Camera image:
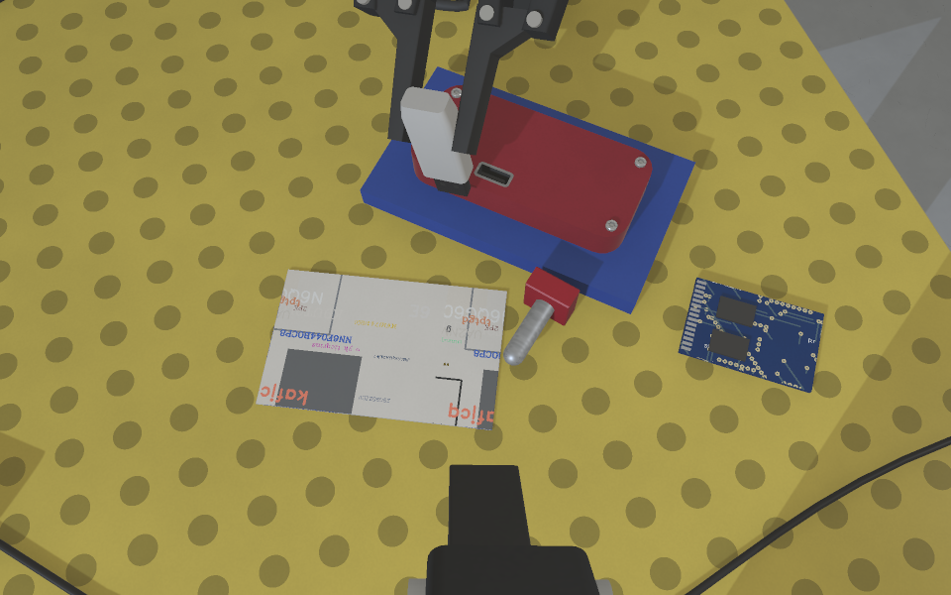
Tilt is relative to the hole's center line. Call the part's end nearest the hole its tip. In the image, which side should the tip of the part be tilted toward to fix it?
Left
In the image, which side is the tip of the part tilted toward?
Right
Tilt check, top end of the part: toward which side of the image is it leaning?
Left
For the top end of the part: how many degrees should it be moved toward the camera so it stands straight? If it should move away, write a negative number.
+2°
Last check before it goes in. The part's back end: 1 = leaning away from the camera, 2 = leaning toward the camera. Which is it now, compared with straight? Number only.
1
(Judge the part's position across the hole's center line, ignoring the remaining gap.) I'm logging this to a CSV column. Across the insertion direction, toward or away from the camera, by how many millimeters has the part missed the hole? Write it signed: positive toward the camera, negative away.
7
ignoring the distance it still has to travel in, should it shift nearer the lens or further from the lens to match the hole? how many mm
further from the lens, 7 mm
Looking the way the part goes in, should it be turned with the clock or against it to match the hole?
With it
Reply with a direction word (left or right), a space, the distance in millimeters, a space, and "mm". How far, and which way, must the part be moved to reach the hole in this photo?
right 15 mm
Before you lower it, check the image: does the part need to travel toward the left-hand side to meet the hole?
No
